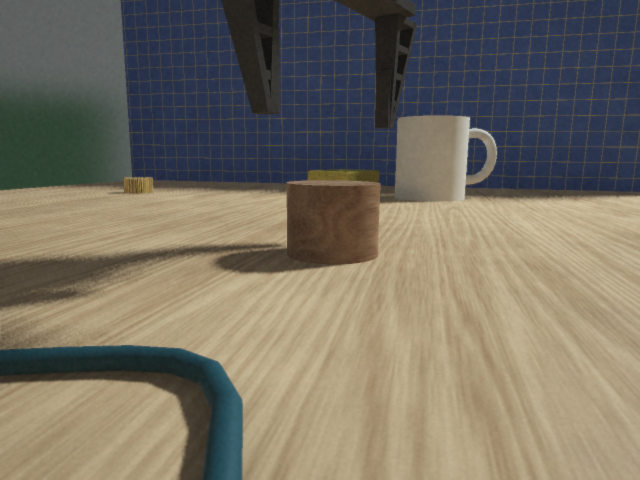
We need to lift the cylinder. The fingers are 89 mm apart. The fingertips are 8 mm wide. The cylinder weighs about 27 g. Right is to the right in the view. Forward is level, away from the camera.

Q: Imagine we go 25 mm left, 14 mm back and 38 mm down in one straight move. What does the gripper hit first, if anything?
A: Nothing
